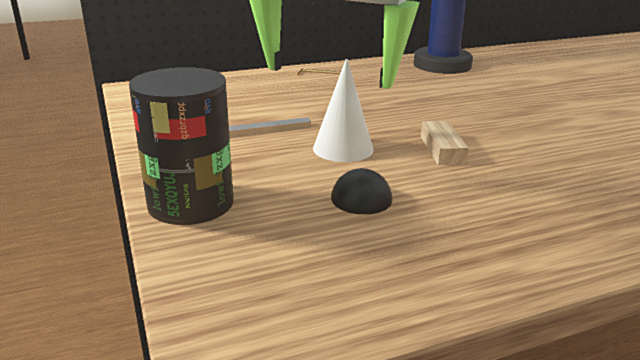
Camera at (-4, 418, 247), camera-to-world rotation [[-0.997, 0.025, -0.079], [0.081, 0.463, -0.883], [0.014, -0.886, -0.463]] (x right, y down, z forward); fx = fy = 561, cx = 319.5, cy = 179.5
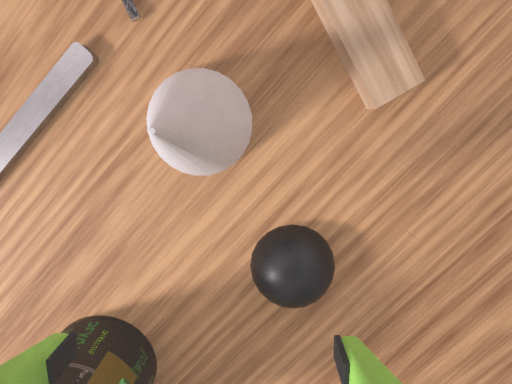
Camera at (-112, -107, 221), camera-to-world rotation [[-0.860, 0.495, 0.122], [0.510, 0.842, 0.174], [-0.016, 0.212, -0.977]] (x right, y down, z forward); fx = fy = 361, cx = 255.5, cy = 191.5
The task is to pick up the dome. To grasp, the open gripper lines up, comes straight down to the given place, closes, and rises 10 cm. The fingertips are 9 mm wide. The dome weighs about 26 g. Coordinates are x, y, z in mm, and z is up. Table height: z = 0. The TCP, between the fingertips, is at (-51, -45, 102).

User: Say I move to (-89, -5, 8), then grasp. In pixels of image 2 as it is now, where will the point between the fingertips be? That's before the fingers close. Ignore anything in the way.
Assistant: (312, 273)

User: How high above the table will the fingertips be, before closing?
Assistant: 8 mm

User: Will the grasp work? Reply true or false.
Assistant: true
